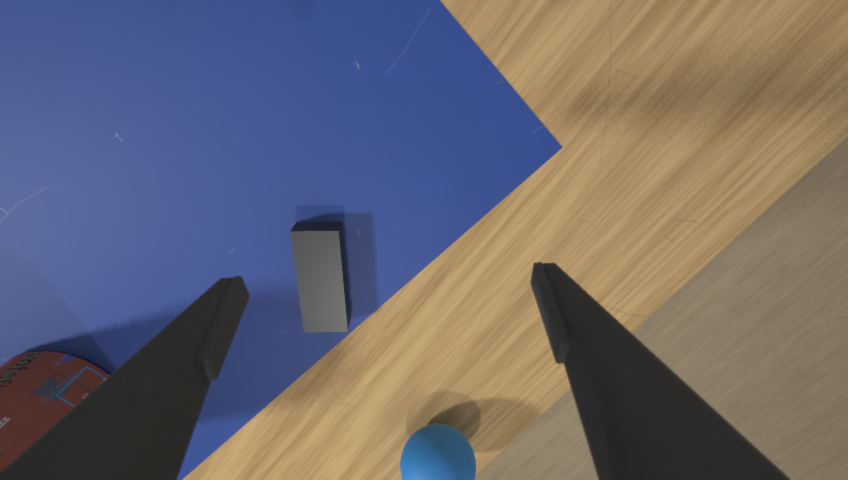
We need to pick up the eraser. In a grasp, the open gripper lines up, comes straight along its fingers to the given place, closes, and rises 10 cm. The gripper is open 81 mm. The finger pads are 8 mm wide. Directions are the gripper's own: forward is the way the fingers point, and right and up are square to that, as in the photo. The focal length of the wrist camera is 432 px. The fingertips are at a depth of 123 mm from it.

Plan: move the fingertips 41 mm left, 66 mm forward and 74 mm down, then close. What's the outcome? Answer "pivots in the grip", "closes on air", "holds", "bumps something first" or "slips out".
holds

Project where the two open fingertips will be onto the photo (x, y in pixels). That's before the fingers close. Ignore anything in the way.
[246, 302] and [405, 294]

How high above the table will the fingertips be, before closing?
9 mm
